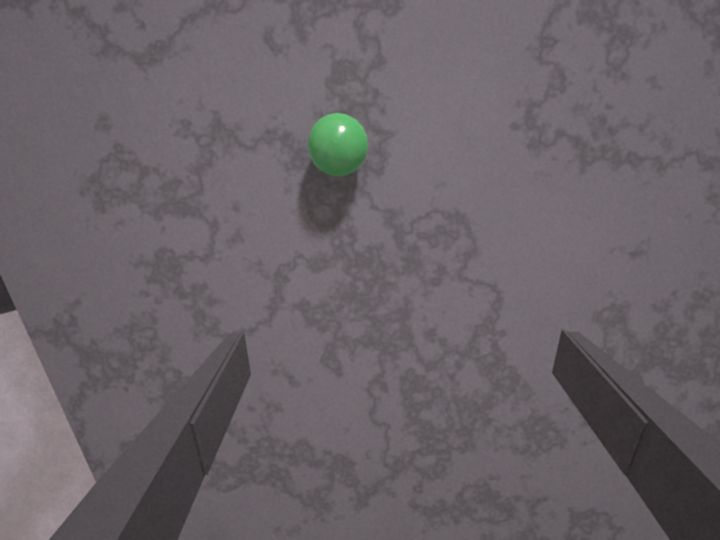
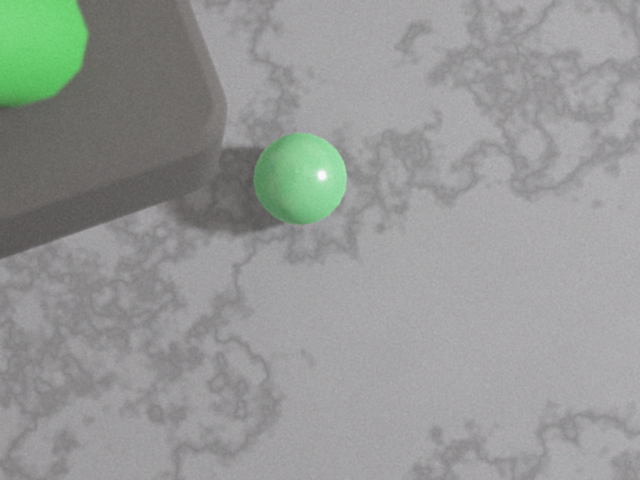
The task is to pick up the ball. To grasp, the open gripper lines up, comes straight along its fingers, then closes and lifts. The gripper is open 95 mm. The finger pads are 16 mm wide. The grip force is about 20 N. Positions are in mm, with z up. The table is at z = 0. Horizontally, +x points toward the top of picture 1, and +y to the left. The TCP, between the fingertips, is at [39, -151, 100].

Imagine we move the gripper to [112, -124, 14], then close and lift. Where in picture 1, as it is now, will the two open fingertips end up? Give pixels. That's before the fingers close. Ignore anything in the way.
[241, 154] and [427, 151]

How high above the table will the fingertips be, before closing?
14 mm

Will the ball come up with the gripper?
Yes.
